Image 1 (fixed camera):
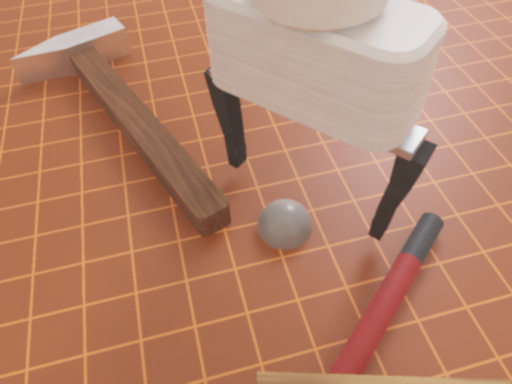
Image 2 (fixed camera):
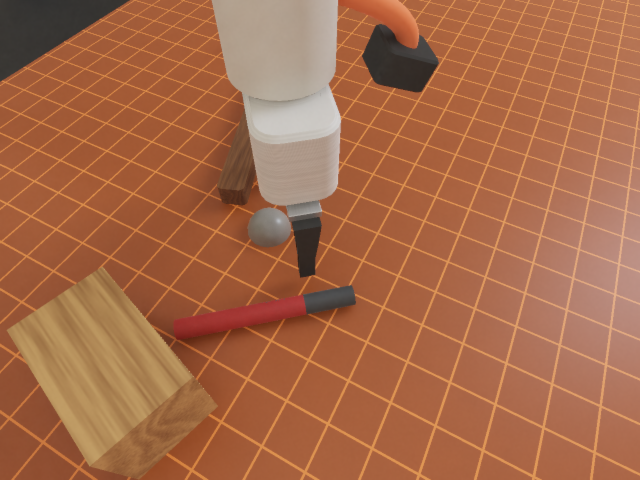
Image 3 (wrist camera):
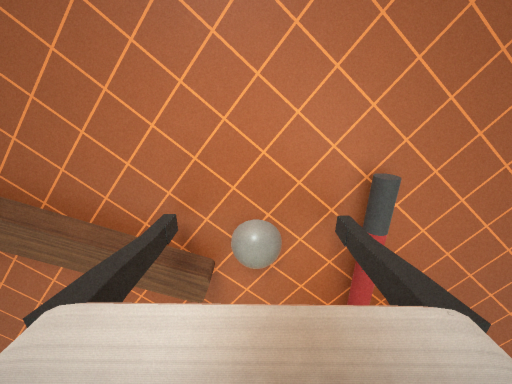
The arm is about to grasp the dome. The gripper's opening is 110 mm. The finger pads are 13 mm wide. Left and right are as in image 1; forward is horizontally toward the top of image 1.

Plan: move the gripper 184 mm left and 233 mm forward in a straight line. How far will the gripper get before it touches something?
About 207 mm
